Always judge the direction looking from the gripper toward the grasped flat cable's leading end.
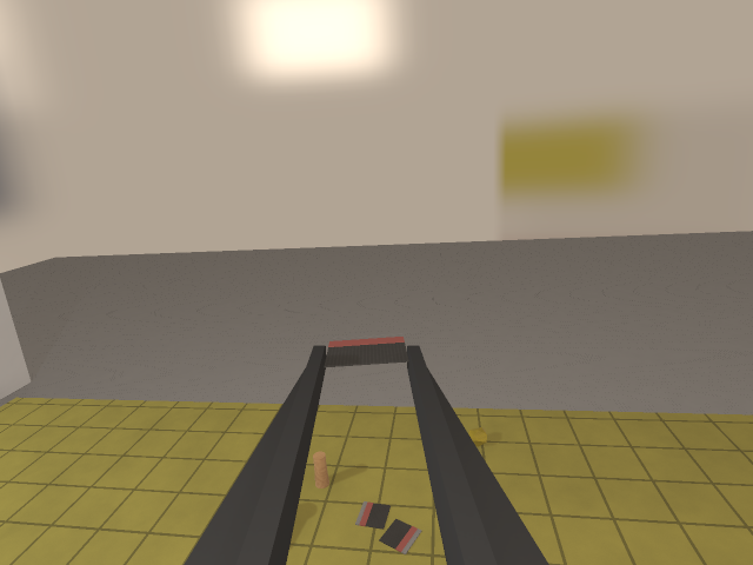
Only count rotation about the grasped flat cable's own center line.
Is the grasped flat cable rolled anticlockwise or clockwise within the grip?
anticlockwise

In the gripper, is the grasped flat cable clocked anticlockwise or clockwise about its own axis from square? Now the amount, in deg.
anticlockwise, 4°
